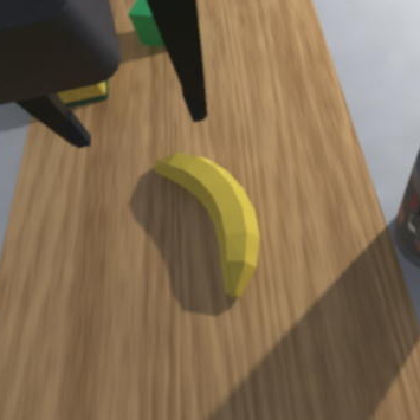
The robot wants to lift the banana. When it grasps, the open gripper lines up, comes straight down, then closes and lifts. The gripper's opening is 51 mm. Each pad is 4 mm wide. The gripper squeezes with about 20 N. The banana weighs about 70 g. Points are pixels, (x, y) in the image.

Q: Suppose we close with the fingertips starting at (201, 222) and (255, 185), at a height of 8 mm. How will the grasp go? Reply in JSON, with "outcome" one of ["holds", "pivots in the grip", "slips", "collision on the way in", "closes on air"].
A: {"outcome": "holds"}
